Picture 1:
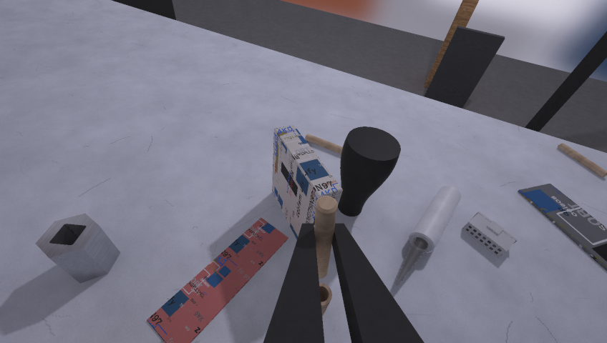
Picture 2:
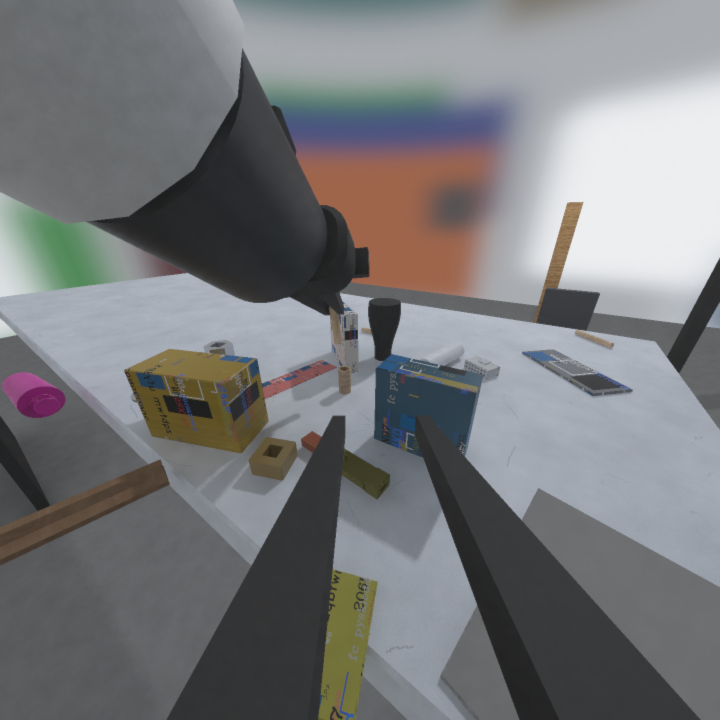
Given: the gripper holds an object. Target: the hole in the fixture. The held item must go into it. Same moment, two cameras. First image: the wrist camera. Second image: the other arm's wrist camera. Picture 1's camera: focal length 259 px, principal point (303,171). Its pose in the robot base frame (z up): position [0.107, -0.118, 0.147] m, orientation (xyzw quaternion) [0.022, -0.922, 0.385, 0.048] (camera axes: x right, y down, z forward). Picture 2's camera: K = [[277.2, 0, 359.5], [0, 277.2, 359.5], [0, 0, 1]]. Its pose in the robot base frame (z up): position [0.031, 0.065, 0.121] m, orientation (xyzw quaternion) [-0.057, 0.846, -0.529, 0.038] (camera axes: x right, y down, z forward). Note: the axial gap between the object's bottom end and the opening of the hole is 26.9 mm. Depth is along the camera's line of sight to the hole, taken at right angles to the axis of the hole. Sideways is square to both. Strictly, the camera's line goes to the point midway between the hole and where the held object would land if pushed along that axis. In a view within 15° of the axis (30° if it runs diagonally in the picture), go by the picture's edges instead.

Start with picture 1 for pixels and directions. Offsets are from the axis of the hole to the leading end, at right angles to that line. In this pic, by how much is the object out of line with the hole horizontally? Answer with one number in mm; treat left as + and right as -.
+4.9 mm
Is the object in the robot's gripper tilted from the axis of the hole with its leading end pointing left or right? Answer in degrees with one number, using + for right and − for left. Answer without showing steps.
5
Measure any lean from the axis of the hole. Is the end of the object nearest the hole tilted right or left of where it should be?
right
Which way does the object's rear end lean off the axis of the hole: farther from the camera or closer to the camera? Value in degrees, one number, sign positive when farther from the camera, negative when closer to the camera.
-3
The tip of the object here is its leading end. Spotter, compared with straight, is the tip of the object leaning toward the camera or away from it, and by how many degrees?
Away from the camera, 3°
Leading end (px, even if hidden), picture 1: (319,271)
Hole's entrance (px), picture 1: (321,293)
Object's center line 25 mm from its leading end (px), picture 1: (322,247)
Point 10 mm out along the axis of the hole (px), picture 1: (324,286)
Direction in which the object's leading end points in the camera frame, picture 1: [0.00, 0.71, 0.71]
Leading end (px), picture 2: (338,343)
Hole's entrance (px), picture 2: (344,368)
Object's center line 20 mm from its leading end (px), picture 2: (335,323)
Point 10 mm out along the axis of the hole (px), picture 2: (344,359)
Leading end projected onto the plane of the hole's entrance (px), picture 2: (339,368)
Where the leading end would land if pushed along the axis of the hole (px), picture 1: (312,291)
